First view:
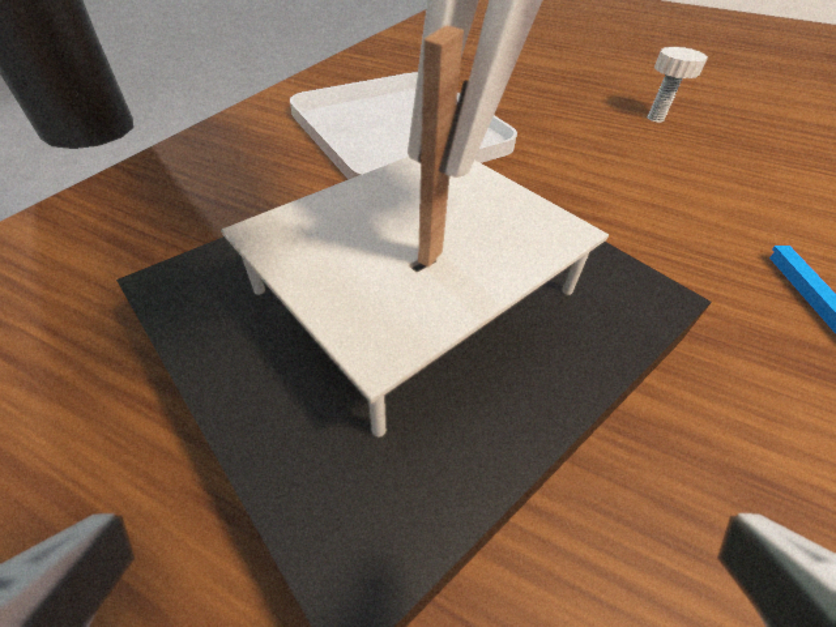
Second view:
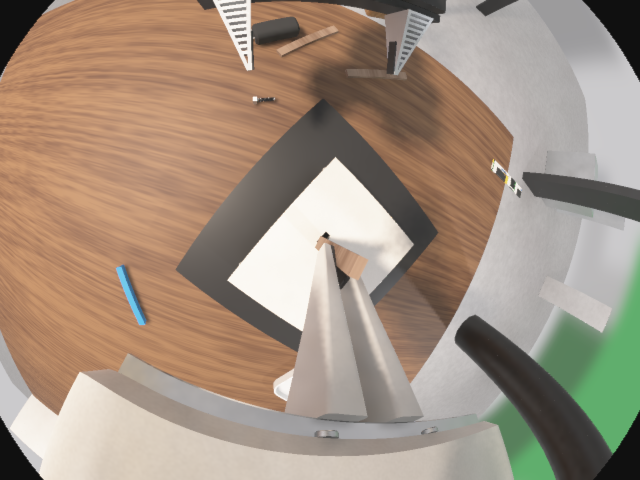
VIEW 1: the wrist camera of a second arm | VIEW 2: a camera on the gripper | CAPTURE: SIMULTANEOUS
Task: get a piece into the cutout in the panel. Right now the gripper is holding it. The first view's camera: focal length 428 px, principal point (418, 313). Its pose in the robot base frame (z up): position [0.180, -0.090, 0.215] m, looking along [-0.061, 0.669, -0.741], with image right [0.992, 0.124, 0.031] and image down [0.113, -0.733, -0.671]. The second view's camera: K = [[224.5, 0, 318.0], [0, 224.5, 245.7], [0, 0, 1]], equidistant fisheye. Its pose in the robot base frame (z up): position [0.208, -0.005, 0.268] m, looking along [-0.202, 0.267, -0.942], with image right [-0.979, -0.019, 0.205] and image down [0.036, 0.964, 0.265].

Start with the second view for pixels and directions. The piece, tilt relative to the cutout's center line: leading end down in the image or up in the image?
down
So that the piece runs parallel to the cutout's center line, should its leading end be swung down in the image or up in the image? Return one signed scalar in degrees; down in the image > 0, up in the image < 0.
-7
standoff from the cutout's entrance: 1 mm
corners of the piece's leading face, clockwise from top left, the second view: (320, 235), (326, 238), (320, 250), (314, 247)
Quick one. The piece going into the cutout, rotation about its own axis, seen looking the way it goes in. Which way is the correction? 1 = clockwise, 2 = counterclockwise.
1
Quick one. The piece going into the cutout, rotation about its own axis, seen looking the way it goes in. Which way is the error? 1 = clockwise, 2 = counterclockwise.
2
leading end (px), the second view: (320, 243)
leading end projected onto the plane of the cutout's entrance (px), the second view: (320, 242)
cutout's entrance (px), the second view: (323, 238)
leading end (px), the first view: (430, 256)
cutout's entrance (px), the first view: (422, 262)
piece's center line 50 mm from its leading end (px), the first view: (437, 139)
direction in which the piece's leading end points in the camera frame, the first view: [-0.02, 0.58, 0.81]
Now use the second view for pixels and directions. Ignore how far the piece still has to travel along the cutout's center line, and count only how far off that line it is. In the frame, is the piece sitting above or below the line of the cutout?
Below
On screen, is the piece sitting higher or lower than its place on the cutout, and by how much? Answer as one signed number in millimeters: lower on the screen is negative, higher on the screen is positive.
-3 mm
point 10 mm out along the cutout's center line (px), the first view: (423, 242)
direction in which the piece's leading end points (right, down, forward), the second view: [-0.20, -0.15, 0.97]
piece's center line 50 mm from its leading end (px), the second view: (339, 255)
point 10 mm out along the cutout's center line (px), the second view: (327, 241)
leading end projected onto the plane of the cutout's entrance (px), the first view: (430, 258)
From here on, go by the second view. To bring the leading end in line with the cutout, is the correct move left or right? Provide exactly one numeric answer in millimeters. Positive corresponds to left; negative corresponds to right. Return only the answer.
-3
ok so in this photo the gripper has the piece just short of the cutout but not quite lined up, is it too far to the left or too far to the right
too far to the left
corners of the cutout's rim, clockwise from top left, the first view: (407, 264), (427, 253), (436, 261), (416, 272)
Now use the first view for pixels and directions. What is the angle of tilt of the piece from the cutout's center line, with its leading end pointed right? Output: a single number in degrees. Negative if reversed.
0
